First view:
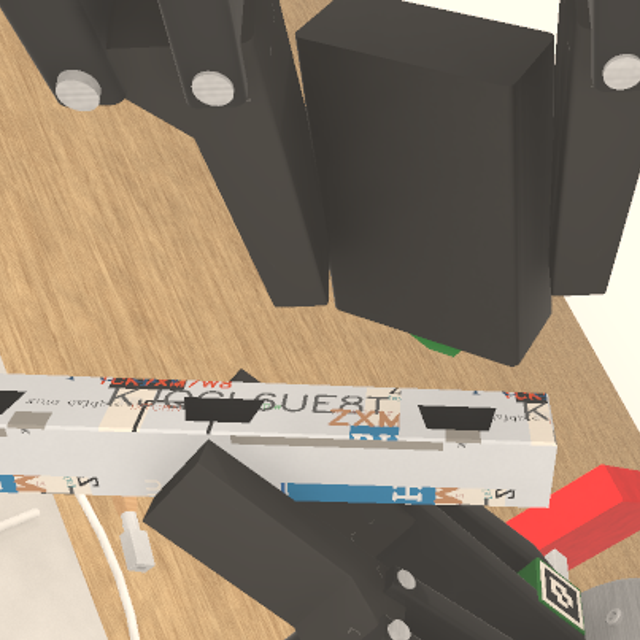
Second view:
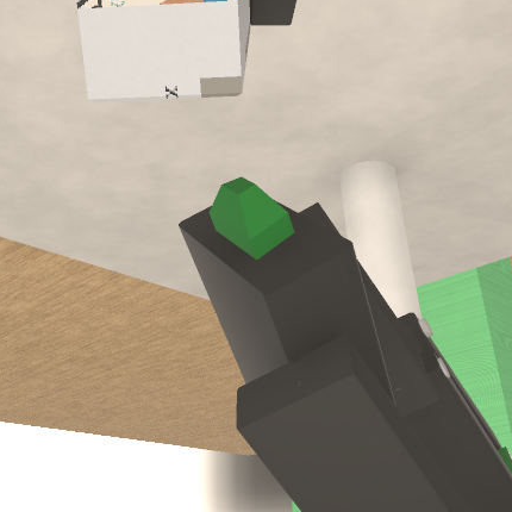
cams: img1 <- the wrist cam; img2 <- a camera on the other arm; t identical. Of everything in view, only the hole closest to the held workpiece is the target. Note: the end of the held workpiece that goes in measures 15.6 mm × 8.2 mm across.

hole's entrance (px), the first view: [457, 418]
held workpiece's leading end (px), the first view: [445, 346]
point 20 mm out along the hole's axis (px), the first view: [463, 328]
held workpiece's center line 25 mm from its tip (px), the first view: [437, 234]
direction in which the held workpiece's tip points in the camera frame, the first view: [0.03, 0.60, 0.80]
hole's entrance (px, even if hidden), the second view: [192, 72]
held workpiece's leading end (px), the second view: [239, 184]
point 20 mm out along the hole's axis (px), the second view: [201, 197]
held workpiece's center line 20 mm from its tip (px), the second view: [274, 285]
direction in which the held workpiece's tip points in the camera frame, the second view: [-0.32, -0.88, -0.36]
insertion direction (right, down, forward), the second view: [-0.06, -0.95, -0.30]
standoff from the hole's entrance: 19.2 mm
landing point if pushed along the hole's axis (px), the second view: [232, 66]
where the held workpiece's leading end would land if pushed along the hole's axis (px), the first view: [441, 434]
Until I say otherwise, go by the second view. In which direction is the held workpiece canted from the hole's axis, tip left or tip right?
left
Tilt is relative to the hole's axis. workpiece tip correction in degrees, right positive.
15
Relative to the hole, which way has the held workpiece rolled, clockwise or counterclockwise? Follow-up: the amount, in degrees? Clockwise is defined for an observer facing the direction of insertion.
28° clockwise
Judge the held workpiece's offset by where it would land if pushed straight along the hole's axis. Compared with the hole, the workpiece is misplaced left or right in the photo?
Right
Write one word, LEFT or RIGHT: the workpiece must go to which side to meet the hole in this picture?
LEFT
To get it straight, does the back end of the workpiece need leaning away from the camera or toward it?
Toward the camera
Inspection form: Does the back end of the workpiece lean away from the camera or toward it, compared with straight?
The back end leans 5° away from the camera.
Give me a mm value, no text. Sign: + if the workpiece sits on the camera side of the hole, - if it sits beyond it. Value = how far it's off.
-2.9
